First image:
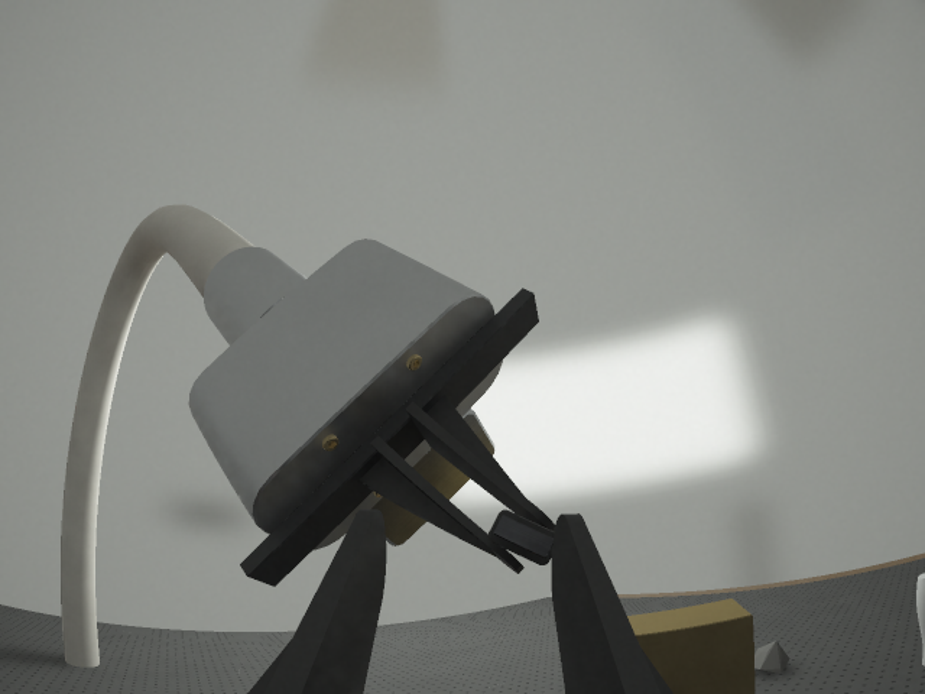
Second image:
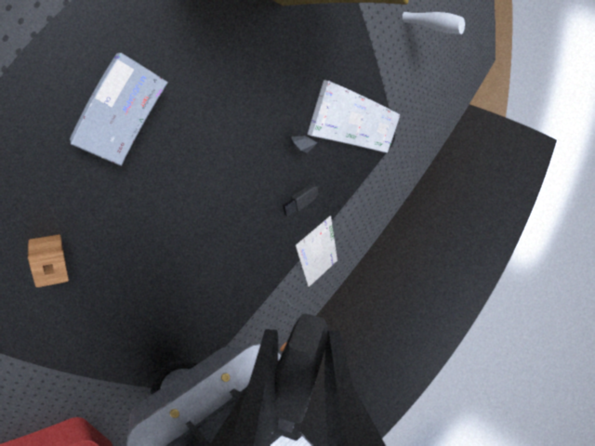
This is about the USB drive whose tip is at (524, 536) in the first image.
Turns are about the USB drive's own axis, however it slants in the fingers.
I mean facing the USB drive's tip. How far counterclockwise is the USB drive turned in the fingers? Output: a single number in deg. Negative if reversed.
15
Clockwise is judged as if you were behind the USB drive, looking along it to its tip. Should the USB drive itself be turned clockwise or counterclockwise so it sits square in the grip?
Counterclockwise
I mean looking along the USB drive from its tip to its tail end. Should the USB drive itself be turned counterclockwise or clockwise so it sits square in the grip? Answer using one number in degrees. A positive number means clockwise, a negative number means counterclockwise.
15
